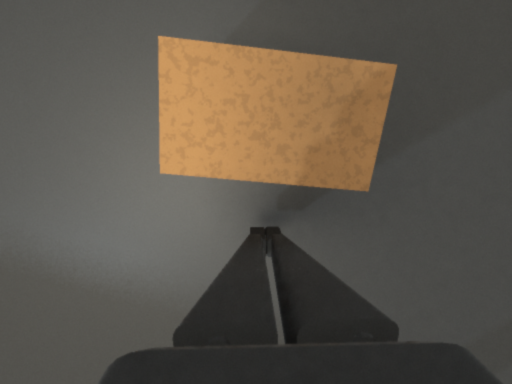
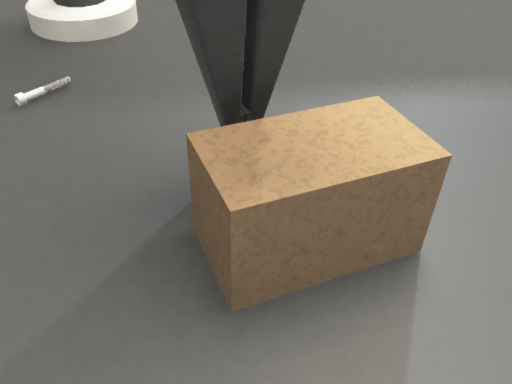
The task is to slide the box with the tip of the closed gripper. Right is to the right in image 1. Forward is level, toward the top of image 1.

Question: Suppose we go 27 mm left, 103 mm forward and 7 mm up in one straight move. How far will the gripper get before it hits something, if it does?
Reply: About 34 mm
